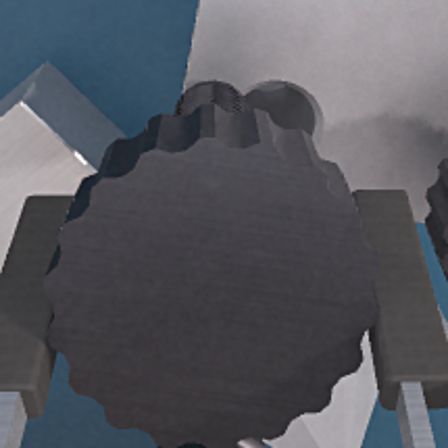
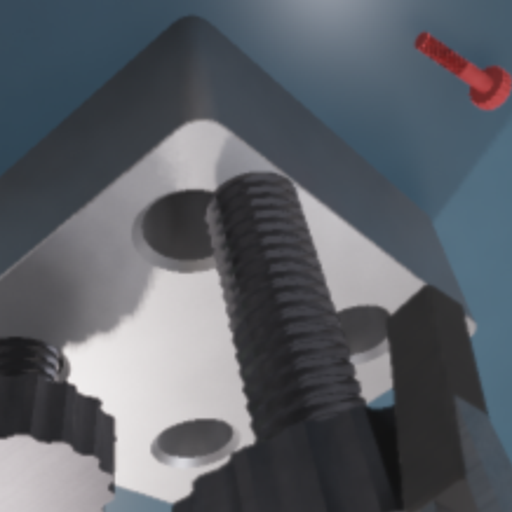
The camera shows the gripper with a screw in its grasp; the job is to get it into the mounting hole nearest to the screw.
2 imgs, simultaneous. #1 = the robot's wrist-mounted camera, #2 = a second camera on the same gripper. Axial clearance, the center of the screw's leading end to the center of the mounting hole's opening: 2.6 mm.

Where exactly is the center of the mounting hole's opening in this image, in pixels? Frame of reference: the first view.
[274, 126]
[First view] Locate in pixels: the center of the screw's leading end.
[212, 117]
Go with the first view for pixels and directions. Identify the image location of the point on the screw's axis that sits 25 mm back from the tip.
[213, 159]
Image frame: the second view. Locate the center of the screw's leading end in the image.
[251, 201]
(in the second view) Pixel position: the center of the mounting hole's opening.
[192, 232]
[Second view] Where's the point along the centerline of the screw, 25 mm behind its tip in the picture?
[278, 300]
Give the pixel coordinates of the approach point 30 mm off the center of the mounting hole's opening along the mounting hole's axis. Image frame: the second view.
[199, 345]
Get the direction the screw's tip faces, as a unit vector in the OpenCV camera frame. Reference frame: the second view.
[-0.29, -0.69, 0.66]
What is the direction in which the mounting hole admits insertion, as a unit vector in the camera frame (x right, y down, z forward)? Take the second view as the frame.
[-0.21, -0.61, 0.76]
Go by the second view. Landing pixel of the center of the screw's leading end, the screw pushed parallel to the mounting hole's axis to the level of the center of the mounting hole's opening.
[250, 193]
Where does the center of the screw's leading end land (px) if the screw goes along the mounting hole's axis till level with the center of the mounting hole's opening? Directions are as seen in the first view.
[213, 112]
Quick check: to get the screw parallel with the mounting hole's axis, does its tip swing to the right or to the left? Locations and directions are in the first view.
Right
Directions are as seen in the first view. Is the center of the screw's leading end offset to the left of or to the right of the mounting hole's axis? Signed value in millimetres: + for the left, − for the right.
15
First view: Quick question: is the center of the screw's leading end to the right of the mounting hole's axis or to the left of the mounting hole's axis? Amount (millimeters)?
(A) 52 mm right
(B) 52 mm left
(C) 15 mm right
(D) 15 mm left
D
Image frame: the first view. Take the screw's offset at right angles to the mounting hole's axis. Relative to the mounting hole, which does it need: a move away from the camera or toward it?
away
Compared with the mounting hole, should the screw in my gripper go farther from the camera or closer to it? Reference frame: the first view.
It should go farther from the camera.
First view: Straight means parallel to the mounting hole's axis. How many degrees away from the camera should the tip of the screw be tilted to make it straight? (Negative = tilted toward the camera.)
-8°
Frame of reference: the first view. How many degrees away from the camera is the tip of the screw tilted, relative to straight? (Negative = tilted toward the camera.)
8°
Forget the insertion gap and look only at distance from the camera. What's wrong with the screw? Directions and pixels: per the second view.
Too close to the camera.
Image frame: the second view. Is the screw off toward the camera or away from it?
toward
